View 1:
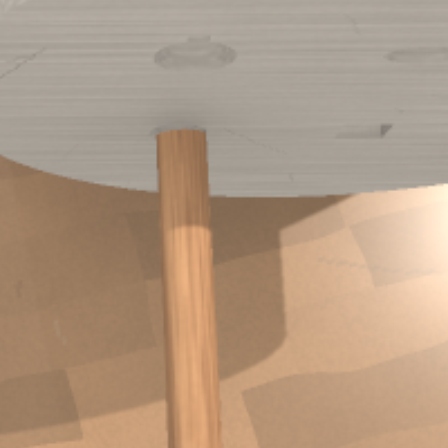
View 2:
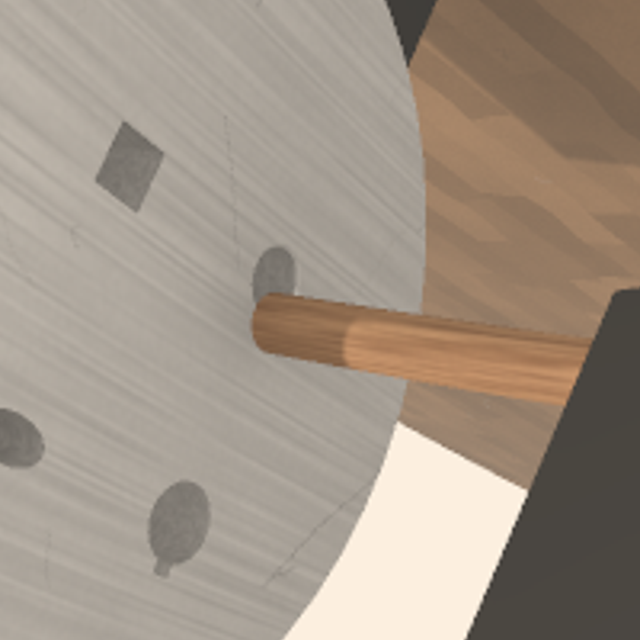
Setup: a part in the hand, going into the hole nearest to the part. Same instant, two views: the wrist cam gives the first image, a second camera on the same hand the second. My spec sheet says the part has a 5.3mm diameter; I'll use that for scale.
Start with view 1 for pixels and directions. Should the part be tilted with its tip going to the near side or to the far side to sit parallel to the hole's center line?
Far side
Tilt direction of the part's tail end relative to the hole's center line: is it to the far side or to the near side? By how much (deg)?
2 degrees to the far side
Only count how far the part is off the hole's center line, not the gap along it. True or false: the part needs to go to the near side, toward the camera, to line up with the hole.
False
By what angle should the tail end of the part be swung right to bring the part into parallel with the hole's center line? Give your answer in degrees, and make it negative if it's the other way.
-1
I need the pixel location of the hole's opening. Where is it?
[177, 133]
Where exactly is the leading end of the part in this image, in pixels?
[181, 135]
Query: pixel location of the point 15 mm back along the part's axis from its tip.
[187, 278]
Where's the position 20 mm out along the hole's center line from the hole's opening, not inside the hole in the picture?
[183, 317]
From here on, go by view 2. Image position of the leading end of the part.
[272, 322]
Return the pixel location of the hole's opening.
[277, 280]
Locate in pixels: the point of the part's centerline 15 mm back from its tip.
[409, 346]
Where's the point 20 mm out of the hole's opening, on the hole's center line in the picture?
[460, 318]
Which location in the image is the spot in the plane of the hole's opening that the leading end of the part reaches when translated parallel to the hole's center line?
[260, 319]
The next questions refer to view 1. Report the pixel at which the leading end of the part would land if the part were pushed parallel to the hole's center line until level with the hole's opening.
[180, 122]
